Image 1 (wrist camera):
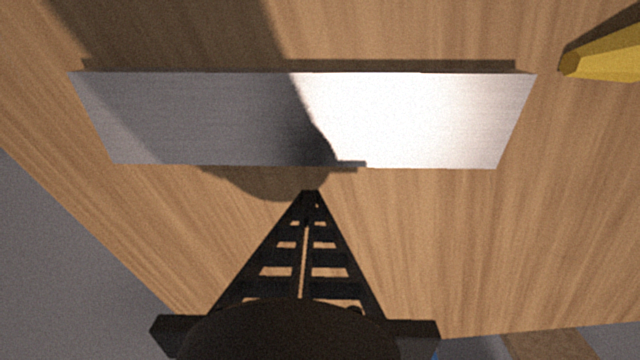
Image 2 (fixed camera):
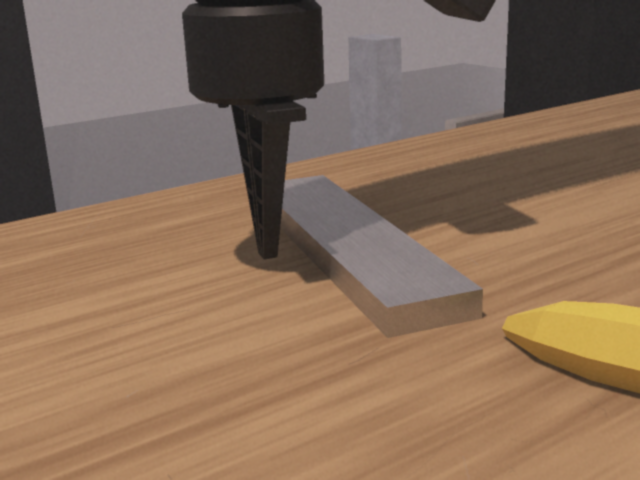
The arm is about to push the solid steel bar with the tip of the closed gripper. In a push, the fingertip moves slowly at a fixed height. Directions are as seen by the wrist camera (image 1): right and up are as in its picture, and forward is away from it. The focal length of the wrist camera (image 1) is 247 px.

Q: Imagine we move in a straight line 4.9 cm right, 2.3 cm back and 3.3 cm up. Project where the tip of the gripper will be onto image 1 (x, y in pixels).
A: [407, 130]

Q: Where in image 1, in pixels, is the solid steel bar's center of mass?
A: [300, 119]

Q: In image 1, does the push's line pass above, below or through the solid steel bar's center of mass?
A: Below it

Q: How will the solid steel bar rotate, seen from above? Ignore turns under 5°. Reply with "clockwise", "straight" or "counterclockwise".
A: counterclockwise

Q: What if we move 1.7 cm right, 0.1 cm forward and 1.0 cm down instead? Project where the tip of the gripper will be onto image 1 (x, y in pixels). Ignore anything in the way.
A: [338, 210]

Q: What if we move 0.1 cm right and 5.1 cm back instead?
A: [308, 202]

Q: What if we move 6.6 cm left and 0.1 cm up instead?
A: [197, 192]
